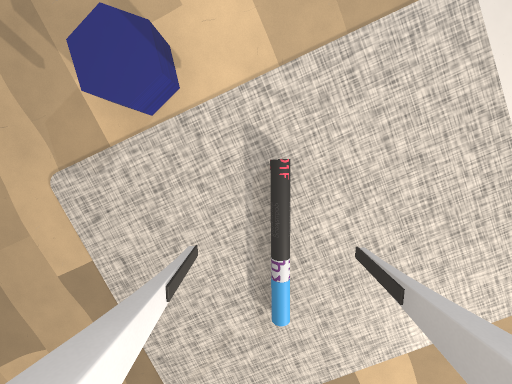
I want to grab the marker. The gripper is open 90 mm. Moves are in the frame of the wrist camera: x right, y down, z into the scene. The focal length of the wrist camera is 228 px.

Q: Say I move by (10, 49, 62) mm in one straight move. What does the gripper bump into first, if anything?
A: Nothing

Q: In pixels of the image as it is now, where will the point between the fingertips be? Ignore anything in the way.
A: (281, 290)

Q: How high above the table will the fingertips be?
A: 12 mm

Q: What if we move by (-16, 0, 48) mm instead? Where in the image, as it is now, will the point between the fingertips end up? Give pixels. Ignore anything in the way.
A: (250, 234)
